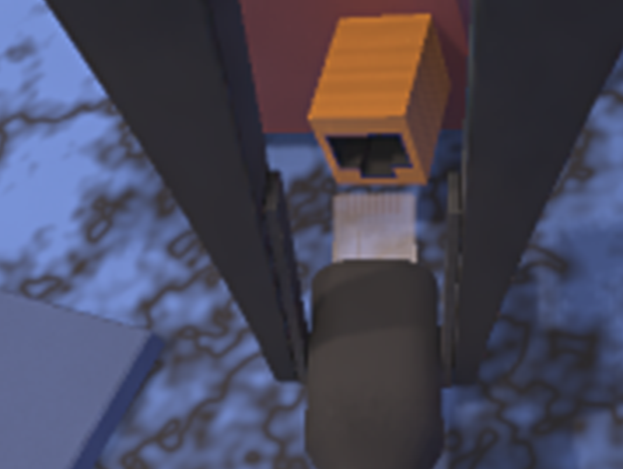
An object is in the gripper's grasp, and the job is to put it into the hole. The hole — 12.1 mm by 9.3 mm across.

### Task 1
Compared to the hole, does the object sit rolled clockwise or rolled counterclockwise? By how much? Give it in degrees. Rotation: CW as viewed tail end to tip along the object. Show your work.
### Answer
Across its tip, its midline runs from [336, 209] to [414, 209]
Matched to the hole, that would run from [338, 216] to [413, 202]
So it's rolled about 13° clockwise
Answer: clockwise, 13 degrees

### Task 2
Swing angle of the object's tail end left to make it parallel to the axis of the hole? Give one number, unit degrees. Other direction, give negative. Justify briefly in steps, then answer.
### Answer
Tip at [375, 209]
30 mm back along its center line: [374, 376]
If it were straight, that would be at [328, 384]
The difference has a component of 41.6 px right
At about 7.44 px/mm, that's 41.6 / 7.44 = 5.6 mm
Its tail end leans asin(5.6 / 30) = 11° that way, so its tip points left
Answer: +11

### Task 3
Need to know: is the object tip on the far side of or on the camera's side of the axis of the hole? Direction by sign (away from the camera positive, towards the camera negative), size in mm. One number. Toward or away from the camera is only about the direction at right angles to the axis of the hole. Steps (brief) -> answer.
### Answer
Tip at [375, 209], hole at [368, 151]
Gap along the axis ≈ 13.1 mm
Pushed straight in, it lands at [393, 142]
Its miss has a component of 16.0 px towards the camera
Scale that way ≈ 4.23 px/mm
Offset = 16.0 / 4.23 = 3.8 mm
Answer: -3.8

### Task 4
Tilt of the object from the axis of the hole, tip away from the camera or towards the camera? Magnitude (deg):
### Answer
away, 8 degrees

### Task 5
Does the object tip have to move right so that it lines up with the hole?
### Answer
no
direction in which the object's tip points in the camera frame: [-0.03, -0.86, 0.51]
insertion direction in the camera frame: [0.19, -0.89, 0.42]
